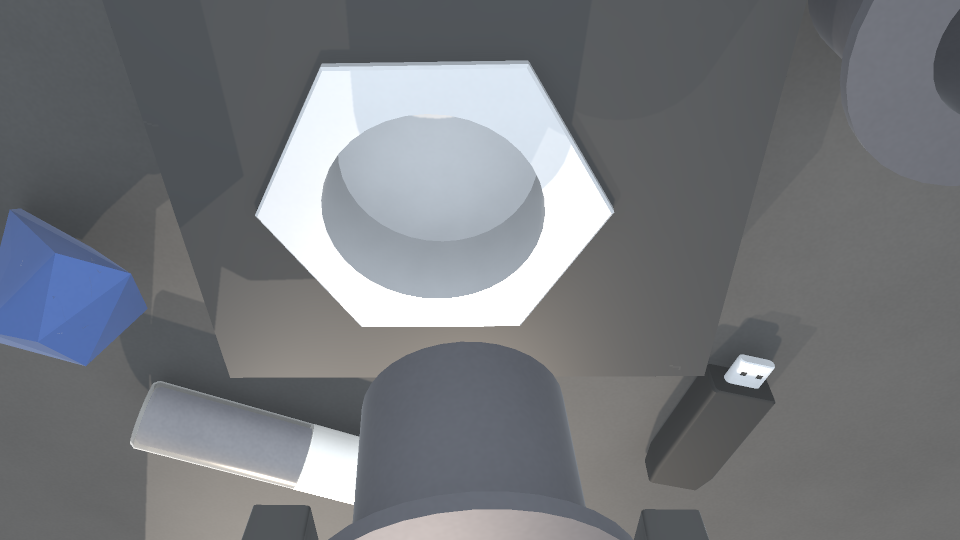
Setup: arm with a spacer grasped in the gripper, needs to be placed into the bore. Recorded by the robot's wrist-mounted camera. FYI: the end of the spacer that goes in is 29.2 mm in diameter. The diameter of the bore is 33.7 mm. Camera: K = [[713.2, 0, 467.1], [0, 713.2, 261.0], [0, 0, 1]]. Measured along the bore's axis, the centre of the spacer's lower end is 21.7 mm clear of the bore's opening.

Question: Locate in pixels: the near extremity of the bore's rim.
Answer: x=436, y=114
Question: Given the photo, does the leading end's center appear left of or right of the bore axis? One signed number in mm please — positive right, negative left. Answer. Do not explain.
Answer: 6
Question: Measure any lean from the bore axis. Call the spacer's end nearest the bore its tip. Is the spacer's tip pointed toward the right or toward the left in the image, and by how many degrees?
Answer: Toward the left, 4°
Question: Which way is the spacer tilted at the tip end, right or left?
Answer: Left
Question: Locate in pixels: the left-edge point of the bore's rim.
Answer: x=321, y=209
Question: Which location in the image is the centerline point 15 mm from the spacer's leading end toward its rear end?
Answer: x=469, y=505
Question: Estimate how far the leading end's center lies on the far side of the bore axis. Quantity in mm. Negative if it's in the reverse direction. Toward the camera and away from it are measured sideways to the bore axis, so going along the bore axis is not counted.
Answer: 19
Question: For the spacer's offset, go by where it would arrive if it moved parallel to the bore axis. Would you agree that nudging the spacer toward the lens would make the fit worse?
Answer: No
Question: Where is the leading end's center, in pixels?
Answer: x=463, y=413
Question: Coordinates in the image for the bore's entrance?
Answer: x=433, y=215
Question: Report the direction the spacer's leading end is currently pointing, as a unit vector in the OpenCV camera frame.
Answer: [-0.05, -0.62, 0.78]
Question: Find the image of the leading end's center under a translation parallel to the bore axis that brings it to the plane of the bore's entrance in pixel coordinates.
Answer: x=465, y=311
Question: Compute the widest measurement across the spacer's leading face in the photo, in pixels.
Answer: 202 px
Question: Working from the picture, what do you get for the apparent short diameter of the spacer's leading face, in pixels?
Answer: 131 px
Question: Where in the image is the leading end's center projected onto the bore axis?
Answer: x=424, y=313
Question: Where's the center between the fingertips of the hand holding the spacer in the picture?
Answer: x=475, y=539
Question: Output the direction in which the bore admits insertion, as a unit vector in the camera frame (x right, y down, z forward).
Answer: [0.01, -0.63, 0.78]
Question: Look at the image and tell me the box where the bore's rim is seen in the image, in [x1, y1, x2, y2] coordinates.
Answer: [321, 115, 544, 297]
